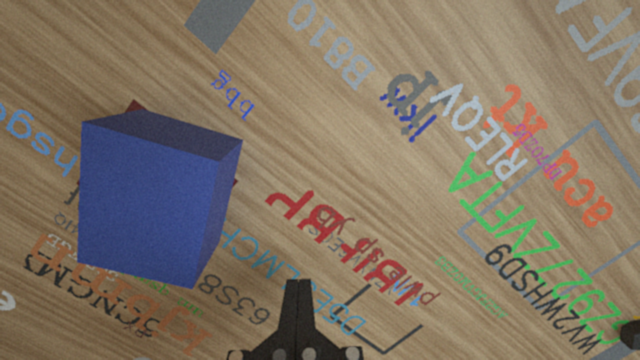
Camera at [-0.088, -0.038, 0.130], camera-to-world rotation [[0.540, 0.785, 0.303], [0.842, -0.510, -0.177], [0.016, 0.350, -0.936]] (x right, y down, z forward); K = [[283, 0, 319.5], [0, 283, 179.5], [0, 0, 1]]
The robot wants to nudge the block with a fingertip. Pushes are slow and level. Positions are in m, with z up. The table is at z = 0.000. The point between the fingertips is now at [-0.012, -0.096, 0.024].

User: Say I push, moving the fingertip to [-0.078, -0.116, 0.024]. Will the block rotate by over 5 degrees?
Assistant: No.

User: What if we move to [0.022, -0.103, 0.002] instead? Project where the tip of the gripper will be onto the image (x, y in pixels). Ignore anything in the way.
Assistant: [325, 309]

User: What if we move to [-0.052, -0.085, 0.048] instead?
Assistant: [257, 249]

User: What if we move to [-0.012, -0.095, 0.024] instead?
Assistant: [301, 291]
